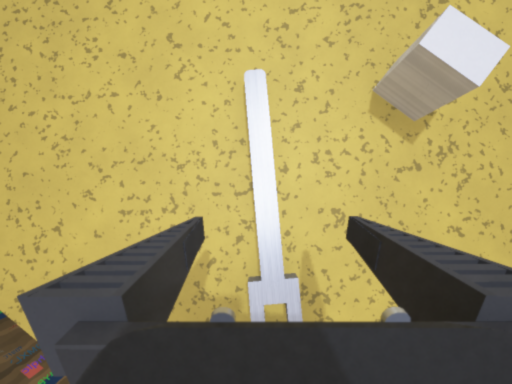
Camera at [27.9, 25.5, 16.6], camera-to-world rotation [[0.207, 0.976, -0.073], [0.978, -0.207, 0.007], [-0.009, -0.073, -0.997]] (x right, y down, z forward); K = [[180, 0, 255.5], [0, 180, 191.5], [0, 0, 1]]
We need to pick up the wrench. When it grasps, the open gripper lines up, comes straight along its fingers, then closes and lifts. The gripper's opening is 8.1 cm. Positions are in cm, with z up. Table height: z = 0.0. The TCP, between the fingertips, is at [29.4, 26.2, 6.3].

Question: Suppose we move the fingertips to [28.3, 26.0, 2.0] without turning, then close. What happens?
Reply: The fingers miss it, and close on air.

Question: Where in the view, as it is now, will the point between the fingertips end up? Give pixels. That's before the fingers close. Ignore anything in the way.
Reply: [265, 208]

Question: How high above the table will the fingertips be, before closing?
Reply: 2.0 cm
